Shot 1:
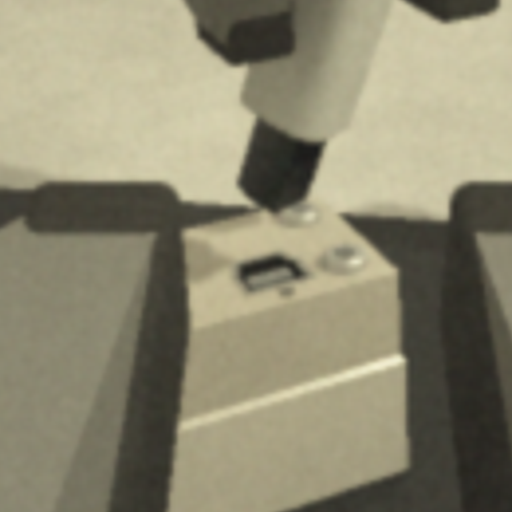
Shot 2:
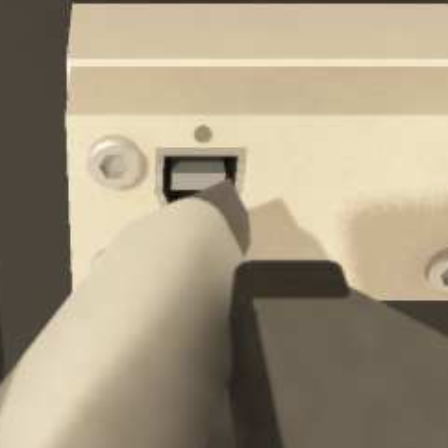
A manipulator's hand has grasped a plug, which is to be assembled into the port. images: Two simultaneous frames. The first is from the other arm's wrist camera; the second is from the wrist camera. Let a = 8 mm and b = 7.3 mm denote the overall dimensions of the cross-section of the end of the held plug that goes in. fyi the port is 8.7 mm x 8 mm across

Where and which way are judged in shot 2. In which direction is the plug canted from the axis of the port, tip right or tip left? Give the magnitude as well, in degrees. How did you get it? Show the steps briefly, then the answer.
Tip at [212, 222]
30 mm back along its center line: [135, 362]
If it were straight, that would be at [244, 427]
The difference has a component of 95.9 px left
At about 12.81 px/mm, that's 95.9 / 12.81 = 7.5 mm
Its rear end leans asin(7.5 / 30) = 14° that way, so its tip points right
Answer: right, 14°

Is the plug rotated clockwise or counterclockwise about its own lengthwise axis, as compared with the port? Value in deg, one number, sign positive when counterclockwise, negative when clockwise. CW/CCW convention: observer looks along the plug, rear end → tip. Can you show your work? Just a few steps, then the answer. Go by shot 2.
Across its tip, its midline runs from [196, 192] to [227, 251]
Matched to the port, that would run from [215, 189] to [209, 253]
So it's rolled about 32° counterclockwise
Answer: +32

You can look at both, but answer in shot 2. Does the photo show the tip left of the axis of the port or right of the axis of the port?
right

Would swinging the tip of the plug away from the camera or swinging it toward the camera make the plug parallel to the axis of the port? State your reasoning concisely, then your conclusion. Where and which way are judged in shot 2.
Tip at [212, 222]
30 mm back along its center line: [135, 362]
If it were straight, that would be at [244, 427]
The difference has a component of 63.9 px toward the camera
At about 9.17 px/mm, that's 63.9 / 9.17 = 7.0 mm
Its rear end leans asin(7.0 / 30) = 13° that way, so its tip points away from the camera
Answer: toward

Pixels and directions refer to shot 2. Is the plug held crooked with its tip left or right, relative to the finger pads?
right

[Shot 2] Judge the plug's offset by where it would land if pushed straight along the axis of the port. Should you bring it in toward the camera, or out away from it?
Out away from it
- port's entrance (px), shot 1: [268, 271]
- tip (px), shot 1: [269, 194]
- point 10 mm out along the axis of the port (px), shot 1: [262, 207]
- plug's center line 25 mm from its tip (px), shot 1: [323, 20]
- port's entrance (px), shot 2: [198, 185]
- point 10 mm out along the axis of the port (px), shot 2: [205, 230]
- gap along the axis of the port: 13.5 mm
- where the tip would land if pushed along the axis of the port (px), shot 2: [202, 159]
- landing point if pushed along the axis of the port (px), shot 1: [276, 282]
